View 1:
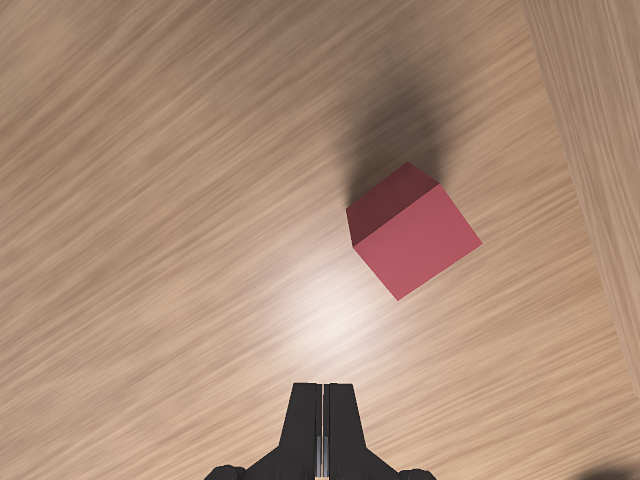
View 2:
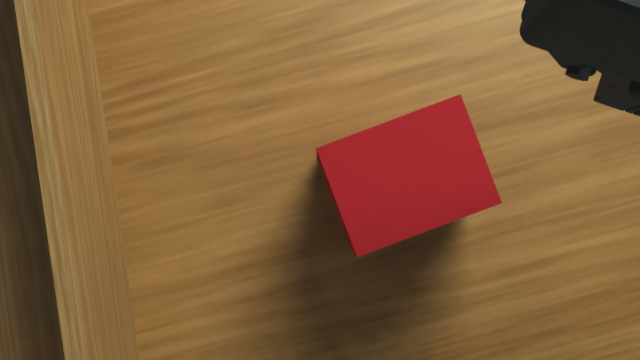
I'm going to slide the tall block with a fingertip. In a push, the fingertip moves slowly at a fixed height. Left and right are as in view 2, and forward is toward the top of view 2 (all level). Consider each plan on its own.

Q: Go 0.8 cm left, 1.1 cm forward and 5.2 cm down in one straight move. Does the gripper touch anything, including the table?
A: No

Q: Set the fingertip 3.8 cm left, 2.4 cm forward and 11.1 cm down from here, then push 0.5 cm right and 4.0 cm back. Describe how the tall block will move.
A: It slides, and turns clockwise by about 40° (seen from above).

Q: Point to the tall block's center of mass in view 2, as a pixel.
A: (399, 179)

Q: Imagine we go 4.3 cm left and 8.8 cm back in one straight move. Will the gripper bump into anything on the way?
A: No

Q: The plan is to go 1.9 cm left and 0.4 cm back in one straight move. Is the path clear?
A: Yes.
